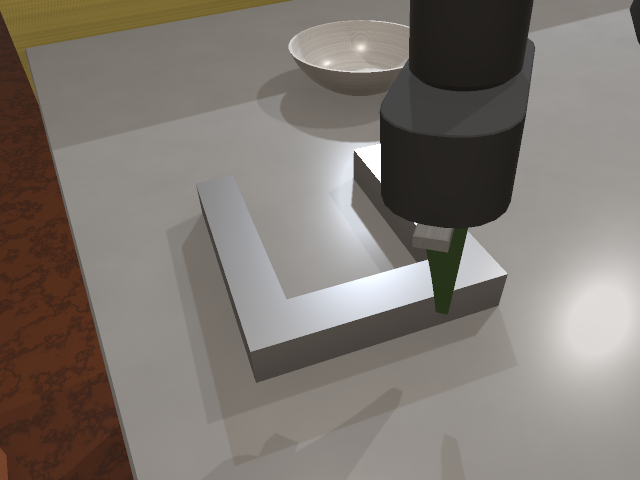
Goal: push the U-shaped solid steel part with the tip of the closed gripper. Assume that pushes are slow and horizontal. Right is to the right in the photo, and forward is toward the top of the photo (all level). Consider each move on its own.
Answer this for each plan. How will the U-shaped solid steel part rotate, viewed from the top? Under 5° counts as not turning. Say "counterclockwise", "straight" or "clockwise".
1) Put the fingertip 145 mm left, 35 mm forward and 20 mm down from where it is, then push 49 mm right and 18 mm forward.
straight
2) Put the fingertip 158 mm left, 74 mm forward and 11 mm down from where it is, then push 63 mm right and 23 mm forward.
clockwise
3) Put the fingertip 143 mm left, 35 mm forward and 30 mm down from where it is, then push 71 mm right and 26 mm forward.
straight
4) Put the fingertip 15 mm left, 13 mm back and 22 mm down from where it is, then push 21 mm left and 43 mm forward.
straight
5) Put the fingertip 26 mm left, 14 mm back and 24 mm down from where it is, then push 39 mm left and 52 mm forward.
clockwise
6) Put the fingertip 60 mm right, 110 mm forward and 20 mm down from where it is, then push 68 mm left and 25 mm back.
straight
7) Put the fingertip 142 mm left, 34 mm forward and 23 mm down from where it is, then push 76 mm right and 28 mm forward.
straight
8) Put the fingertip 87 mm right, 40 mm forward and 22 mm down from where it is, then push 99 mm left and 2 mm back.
clockwise
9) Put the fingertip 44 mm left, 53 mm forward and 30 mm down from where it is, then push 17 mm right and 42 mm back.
straight
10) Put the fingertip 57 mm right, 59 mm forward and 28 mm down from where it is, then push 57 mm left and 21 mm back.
clockwise
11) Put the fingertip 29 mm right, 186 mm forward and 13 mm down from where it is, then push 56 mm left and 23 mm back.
counterclockwise
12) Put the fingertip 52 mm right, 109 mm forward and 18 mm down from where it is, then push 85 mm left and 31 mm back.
straight
